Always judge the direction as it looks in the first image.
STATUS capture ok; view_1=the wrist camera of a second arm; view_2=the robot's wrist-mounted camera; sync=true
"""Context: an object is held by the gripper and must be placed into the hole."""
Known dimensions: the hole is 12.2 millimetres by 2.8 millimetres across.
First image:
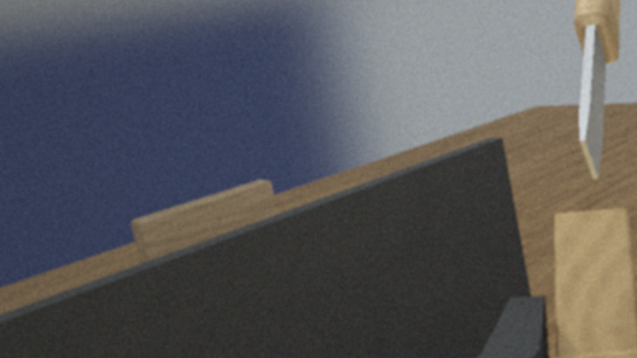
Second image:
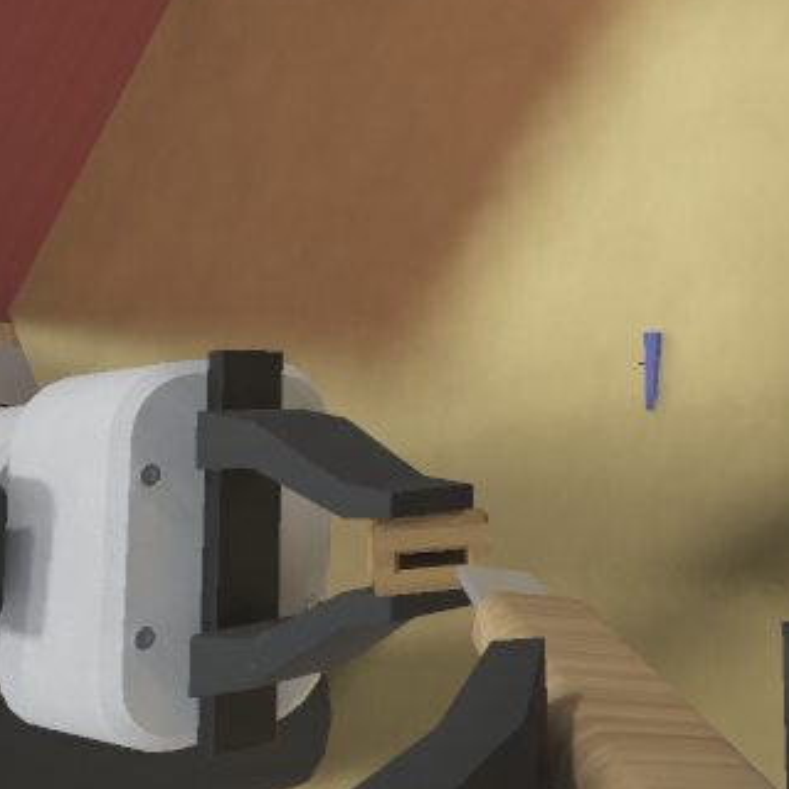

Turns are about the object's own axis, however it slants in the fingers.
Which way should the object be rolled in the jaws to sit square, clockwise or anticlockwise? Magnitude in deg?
Clockwise, 12.6 degrees

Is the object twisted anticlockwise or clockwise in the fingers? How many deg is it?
Anticlockwise, 12.6 degrees
